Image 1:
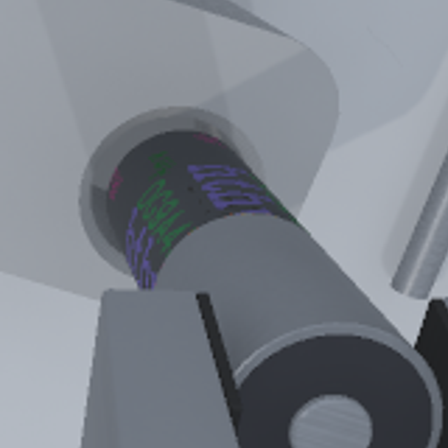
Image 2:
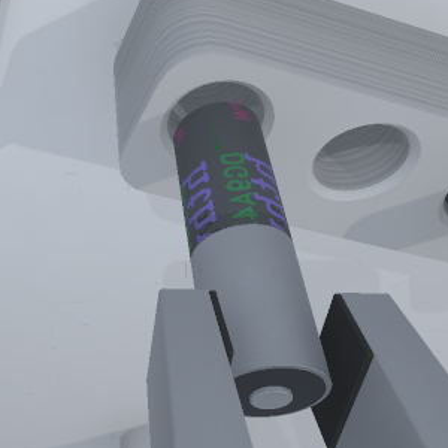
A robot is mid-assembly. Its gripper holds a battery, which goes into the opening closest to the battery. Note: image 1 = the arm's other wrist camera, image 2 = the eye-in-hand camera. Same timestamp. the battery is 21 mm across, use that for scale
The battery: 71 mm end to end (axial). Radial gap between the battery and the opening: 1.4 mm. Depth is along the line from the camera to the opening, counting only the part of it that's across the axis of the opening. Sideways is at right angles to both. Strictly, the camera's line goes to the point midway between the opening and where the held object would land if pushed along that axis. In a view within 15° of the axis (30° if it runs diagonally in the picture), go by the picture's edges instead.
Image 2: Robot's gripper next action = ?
It's lined up and straight, so push it straight in.
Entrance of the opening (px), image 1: (172, 197)
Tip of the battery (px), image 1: (177, 198)
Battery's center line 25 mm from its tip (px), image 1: (216, 257)
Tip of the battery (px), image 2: (216, 135)
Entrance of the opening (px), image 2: (216, 126)
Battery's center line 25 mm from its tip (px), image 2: (231, 209)
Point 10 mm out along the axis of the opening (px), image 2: (221, 154)
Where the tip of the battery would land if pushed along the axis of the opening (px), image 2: (214, 128)
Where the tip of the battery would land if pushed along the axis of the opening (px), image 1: (174, 193)
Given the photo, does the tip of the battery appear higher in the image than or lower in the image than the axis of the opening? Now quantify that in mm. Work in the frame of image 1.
0.6 mm higher
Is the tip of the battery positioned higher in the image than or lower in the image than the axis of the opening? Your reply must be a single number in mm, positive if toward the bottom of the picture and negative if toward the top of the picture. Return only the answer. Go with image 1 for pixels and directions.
-0.6
